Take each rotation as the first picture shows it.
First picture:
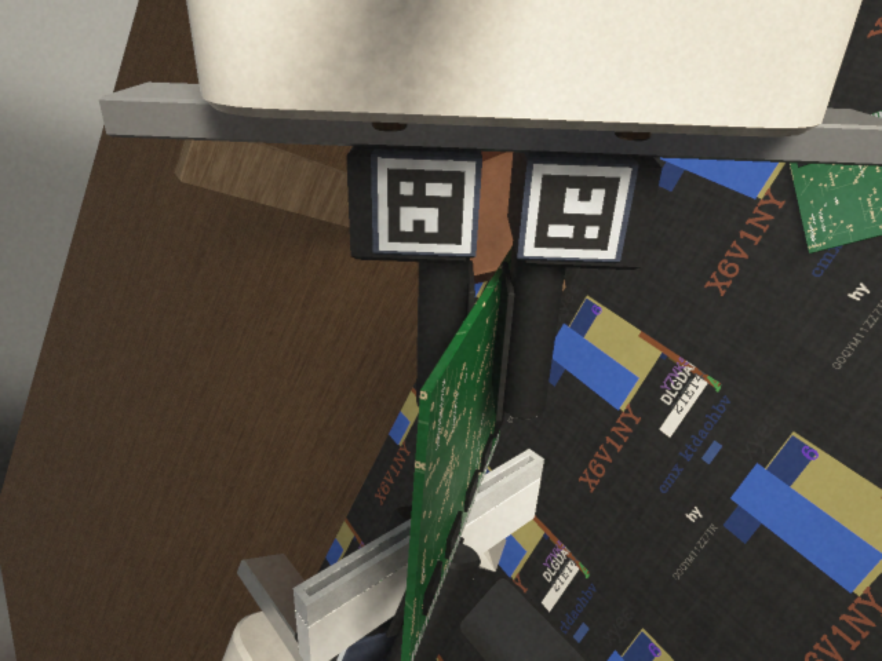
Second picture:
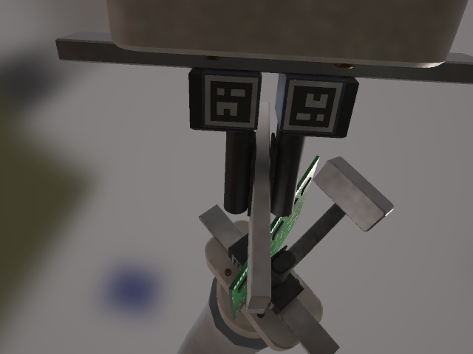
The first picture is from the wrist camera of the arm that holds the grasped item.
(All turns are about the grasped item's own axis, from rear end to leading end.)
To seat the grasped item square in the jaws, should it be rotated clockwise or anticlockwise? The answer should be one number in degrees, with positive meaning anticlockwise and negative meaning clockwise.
17

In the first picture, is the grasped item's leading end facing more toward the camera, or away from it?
Away

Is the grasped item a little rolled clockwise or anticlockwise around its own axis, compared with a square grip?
Clockwise
